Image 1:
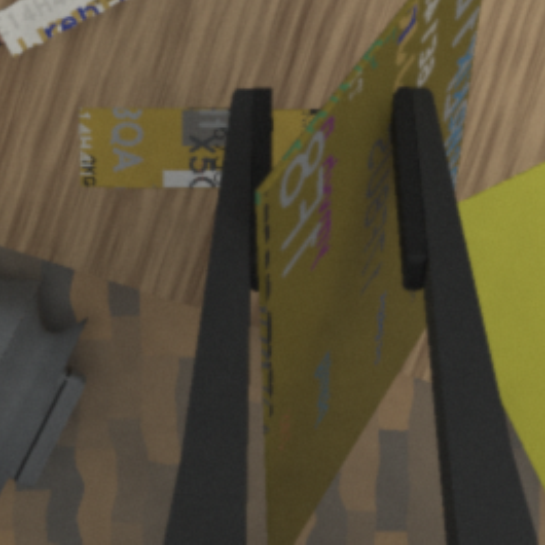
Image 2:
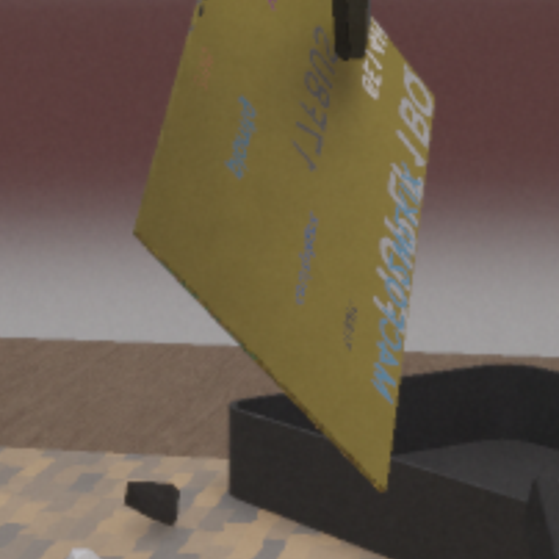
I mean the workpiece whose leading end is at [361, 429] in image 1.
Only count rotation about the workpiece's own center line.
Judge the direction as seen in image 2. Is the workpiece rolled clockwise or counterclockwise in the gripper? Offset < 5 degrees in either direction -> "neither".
Counterclockwise
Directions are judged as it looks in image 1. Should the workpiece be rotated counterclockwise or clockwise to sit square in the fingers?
Counterclockwise
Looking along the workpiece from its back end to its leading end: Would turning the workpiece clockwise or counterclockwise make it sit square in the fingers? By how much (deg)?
Counterclockwise, 31 degrees
